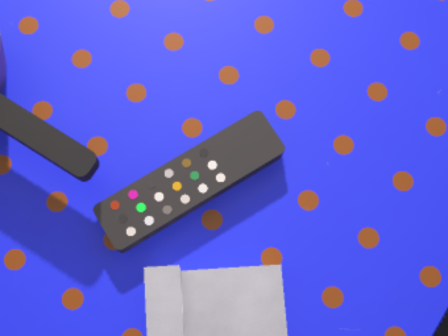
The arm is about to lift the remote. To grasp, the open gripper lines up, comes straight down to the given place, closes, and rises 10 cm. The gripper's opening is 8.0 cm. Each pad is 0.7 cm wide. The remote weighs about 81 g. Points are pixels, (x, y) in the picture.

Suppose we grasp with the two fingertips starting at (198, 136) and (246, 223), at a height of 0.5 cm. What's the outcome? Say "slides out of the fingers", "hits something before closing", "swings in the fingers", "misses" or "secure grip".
secure grip
